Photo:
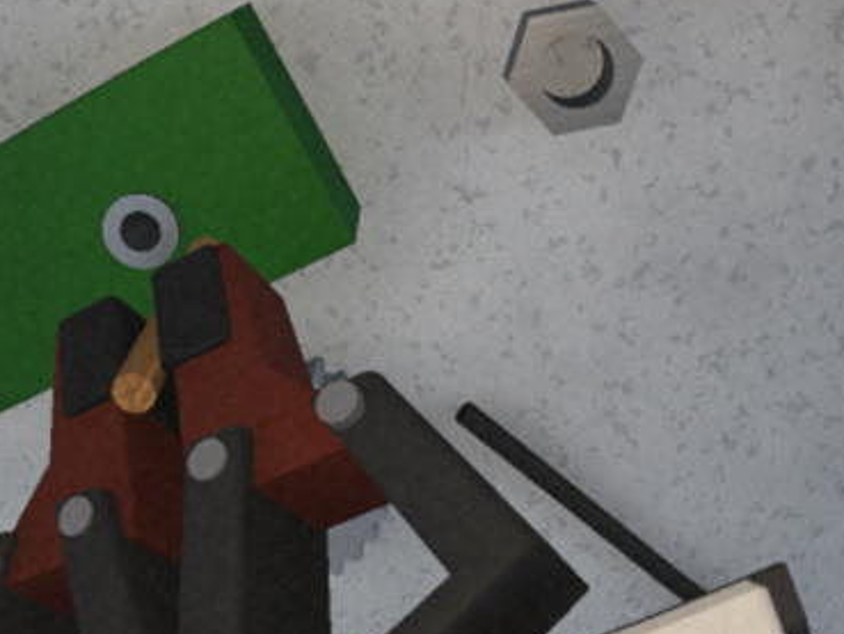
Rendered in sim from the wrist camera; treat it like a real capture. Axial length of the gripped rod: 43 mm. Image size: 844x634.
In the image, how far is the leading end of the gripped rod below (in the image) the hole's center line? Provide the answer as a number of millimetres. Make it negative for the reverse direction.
0.3
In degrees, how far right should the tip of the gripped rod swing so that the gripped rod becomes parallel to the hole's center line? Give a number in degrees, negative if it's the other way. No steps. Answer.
-1
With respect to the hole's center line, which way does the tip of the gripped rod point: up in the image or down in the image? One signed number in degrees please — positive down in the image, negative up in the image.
-3
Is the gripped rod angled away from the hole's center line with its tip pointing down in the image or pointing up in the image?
up
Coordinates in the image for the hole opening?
[140, 231]
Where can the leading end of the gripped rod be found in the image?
[206, 252]
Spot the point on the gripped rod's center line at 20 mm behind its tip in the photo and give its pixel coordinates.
[177, 308]
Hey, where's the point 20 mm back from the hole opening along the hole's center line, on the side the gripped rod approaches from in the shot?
[106, 275]
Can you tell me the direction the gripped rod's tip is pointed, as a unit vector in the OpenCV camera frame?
[0.13, -0.42, 0.90]
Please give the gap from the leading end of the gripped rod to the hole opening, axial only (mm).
8.0
